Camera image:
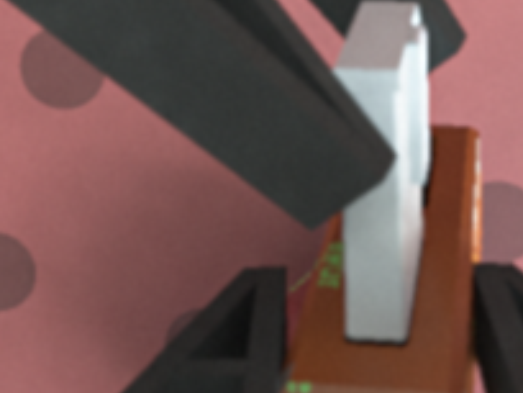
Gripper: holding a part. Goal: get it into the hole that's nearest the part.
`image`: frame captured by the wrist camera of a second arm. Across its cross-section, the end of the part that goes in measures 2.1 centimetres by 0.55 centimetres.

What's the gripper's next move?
It's lined up and straight, so slide it straight in.

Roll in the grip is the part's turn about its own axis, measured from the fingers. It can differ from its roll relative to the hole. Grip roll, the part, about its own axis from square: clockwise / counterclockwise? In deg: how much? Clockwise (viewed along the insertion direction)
11° counterclockwise

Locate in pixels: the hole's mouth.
[386, 285]

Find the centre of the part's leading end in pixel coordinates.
[387, 283]

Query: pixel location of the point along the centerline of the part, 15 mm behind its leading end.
[383, 141]

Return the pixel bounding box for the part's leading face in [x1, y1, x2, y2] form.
[346, 234, 422, 343]

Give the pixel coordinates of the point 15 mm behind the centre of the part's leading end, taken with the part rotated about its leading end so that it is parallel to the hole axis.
[382, 141]

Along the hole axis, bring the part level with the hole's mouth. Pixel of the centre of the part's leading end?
[387, 286]

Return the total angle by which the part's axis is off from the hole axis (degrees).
0
